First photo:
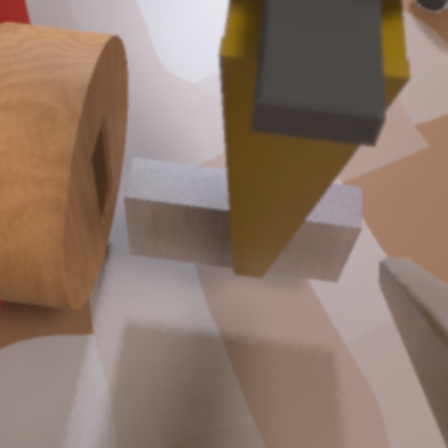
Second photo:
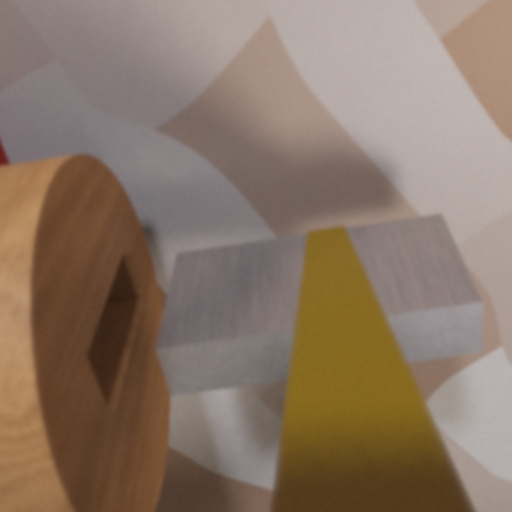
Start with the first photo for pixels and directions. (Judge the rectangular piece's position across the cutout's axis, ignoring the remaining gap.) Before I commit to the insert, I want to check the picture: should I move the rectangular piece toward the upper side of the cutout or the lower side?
Move it toward the upper side in the picture.

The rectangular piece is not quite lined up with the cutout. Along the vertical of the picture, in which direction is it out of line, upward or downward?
Downward

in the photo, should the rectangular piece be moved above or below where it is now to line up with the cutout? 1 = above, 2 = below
1

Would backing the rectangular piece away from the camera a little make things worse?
Yes

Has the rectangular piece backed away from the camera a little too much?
Yes

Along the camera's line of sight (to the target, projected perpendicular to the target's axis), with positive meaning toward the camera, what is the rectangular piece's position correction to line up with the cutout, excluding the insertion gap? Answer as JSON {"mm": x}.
{"mm": 3.0}
